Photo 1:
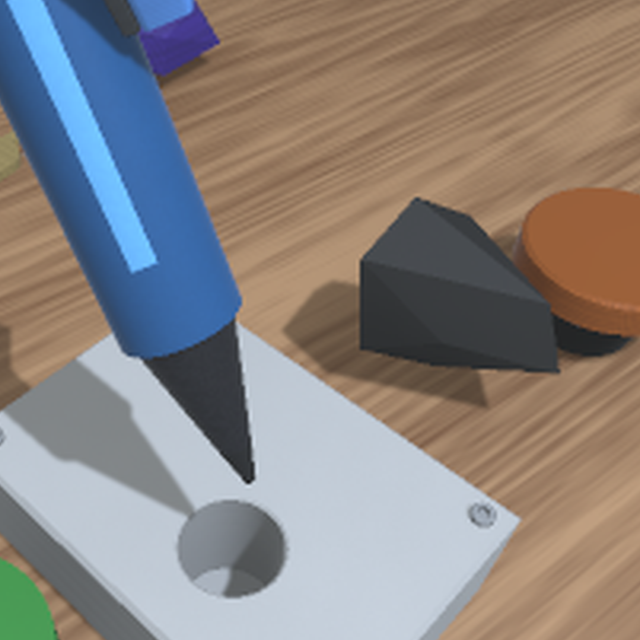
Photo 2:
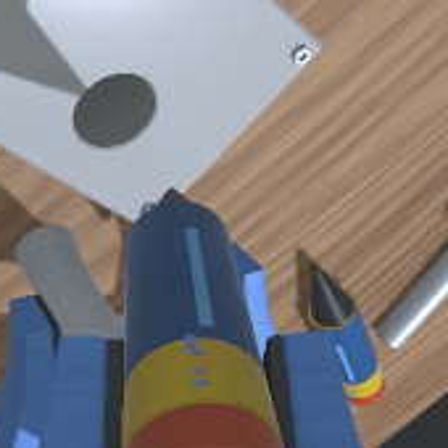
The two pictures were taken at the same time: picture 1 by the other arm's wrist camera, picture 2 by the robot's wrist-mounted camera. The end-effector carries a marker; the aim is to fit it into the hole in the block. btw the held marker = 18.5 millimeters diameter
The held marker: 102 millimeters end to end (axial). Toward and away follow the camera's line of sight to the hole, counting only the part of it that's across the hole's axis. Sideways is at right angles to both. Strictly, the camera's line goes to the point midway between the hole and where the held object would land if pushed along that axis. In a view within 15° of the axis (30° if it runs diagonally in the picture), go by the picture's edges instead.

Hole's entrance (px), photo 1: [231, 544]
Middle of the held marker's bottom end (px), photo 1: [250, 479]
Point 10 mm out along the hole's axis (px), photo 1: [233, 517]
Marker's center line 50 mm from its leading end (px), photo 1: [120, 184]
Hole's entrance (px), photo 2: [115, 112]
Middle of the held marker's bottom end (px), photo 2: [171, 191]
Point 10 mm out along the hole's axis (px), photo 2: [132, 137]
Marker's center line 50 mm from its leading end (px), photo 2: [184, 302]
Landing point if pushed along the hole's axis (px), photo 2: [124, 120]
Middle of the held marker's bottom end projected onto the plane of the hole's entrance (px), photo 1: [243, 558]

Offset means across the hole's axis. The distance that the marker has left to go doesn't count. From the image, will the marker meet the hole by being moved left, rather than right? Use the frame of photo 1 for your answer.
Yes

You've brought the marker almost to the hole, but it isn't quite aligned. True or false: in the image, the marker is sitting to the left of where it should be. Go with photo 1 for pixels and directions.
False

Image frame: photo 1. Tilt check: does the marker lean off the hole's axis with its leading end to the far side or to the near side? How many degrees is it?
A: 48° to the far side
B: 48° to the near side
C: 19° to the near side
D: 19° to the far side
C

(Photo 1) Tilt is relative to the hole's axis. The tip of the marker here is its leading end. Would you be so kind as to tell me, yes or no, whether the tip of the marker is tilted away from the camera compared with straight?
No

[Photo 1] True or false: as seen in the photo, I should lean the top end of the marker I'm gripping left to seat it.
False

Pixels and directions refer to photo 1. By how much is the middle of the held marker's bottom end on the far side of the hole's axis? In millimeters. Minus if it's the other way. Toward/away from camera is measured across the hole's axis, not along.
-3
